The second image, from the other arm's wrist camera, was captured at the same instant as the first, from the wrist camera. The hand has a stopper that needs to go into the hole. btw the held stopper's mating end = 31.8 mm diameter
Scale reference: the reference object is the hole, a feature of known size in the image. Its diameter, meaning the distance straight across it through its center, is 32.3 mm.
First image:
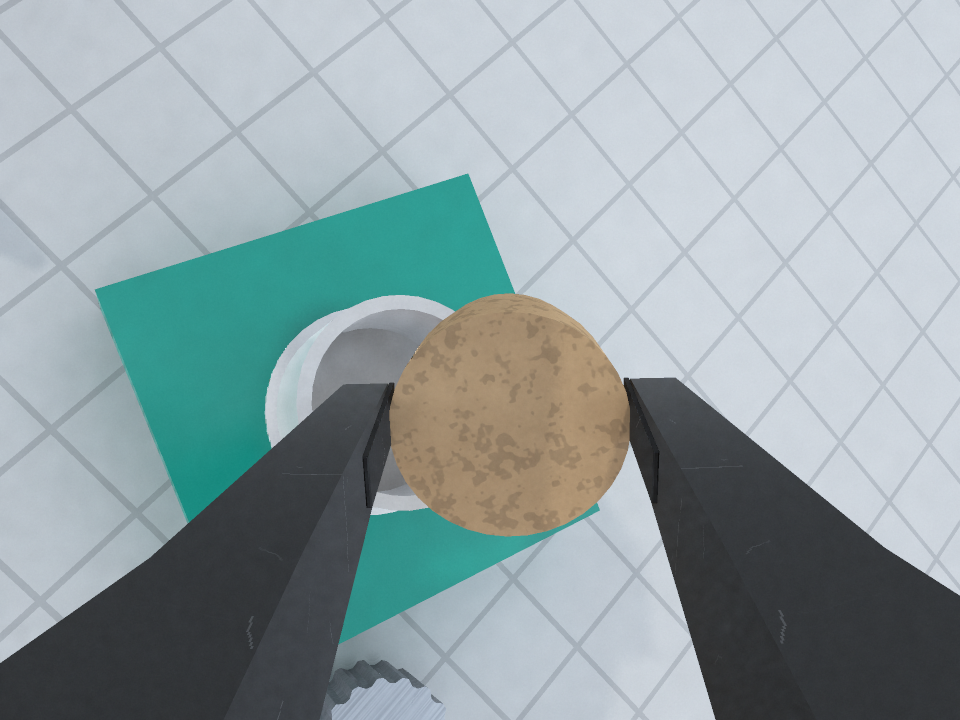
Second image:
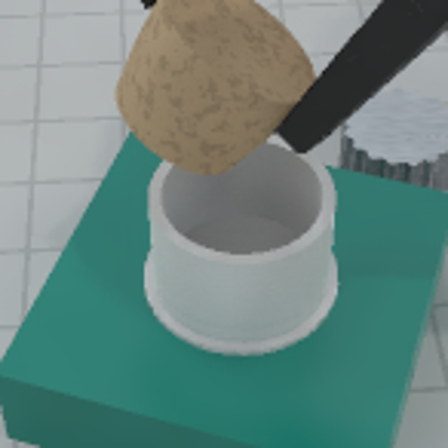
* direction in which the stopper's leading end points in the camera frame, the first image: [0.02, -0.31, 0.95]

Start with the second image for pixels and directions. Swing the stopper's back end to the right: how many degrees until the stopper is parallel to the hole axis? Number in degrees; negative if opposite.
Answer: -33

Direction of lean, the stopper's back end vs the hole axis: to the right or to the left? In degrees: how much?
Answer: right, 33 deg
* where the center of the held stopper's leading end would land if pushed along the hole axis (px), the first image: (478, 382)
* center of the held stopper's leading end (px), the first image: (508, 375)
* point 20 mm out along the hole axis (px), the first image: (442, 392)
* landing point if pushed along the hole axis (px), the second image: (178, 172)
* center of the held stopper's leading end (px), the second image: (177, 122)
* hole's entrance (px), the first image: (405, 401)
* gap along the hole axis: 13.5 mm
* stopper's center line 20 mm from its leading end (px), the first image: (509, 421)
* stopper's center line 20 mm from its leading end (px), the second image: (232, 48)

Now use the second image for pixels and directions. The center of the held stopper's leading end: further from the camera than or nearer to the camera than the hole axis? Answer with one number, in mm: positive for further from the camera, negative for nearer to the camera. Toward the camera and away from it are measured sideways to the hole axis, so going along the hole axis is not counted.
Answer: 6.3
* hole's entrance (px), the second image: (242, 194)

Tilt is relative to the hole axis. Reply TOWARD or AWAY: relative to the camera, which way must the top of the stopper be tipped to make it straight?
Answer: TOWARD
